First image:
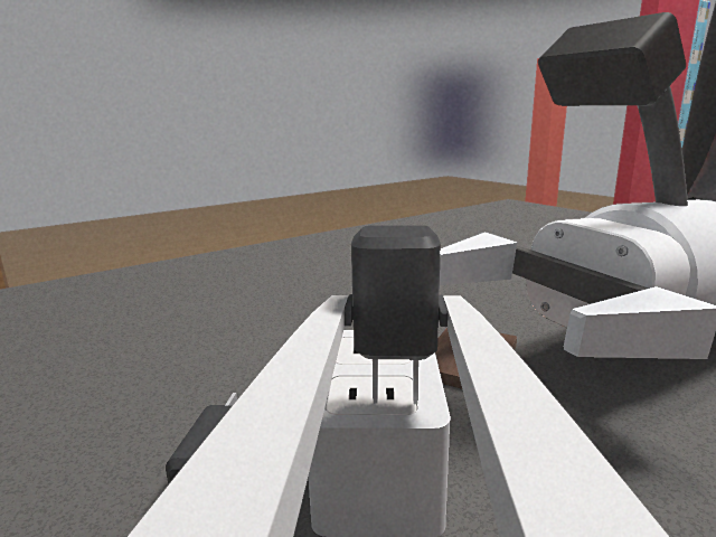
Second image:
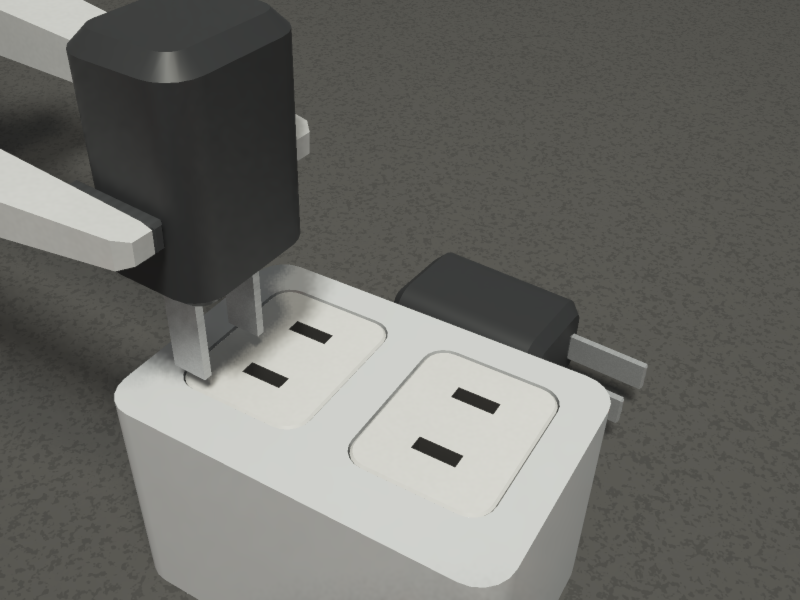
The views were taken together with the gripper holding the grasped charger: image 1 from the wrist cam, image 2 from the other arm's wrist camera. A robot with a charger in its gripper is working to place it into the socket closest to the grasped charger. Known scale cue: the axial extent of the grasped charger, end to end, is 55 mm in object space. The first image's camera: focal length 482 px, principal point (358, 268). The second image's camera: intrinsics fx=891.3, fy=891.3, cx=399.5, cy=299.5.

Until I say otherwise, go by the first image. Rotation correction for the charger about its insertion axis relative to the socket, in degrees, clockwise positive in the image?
-2.0
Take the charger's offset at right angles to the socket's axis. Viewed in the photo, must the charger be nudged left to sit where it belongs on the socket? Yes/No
Yes
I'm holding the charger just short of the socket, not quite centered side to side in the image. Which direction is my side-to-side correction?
Leftward.
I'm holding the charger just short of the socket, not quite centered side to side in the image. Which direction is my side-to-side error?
Rightward.
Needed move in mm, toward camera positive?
-7.6 mm
